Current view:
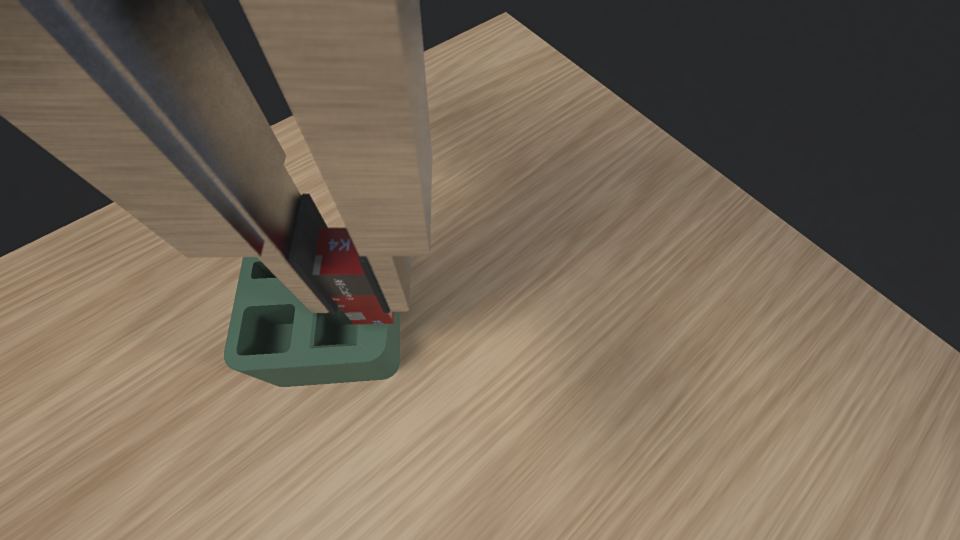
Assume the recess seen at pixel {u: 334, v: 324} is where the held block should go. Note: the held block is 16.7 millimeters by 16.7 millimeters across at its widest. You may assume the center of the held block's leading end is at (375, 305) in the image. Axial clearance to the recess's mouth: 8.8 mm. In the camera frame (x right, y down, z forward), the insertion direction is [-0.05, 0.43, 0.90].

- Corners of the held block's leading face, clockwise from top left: (357, 288), (396, 287), (393, 323), (354, 324)
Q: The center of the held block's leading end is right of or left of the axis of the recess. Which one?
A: Right
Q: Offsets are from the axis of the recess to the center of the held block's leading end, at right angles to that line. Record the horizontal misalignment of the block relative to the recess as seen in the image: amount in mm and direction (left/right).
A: 18.8 mm right
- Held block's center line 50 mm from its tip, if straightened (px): (345, 251)
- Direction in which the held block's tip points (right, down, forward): [-0.05, 0.42, 0.90]
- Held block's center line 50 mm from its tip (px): (344, 252)
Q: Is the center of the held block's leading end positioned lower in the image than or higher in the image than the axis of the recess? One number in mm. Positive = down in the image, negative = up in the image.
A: -6.2
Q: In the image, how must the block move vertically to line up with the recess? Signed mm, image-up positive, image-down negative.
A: -6.2 mm
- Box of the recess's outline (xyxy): [312, 304, 356, 345]
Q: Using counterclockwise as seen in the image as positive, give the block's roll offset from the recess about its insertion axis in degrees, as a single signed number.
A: -3
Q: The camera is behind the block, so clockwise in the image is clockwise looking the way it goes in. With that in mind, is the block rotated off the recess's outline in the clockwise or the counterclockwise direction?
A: It's rotated off in the clockwise direction.
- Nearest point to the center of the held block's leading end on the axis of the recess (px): (329, 318)
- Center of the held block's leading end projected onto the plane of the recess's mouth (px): (379, 312)
